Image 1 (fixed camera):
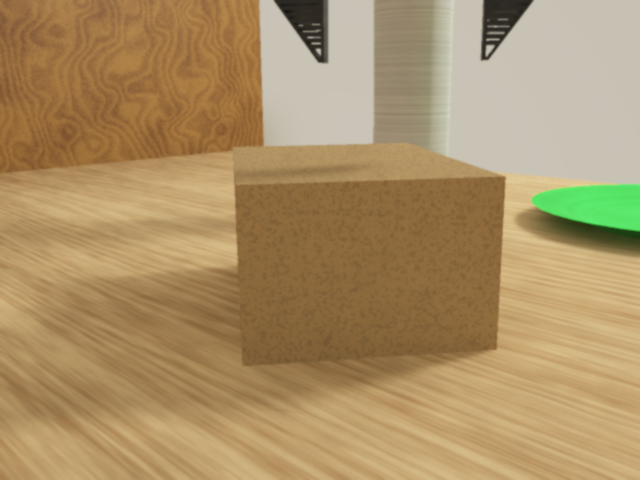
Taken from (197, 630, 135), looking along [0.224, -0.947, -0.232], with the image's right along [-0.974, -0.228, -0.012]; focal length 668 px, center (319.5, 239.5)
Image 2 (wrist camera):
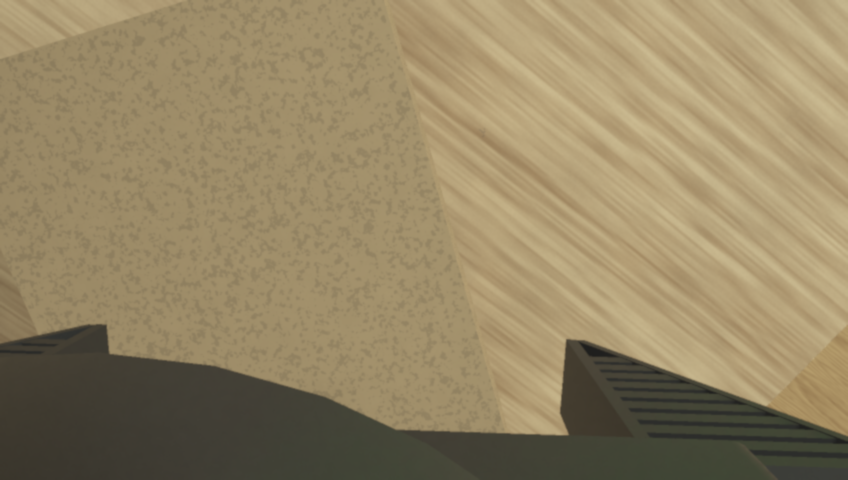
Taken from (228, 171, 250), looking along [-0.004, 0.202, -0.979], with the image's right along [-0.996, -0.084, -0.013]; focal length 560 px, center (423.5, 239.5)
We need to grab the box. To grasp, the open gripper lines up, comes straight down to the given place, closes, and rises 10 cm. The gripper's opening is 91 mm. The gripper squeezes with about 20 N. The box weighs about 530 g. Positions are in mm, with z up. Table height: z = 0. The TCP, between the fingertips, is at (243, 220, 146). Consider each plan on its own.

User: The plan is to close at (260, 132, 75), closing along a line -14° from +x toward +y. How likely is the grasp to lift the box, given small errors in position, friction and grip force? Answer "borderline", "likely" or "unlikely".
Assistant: unlikely

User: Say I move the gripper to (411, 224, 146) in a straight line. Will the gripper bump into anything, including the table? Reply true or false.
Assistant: false
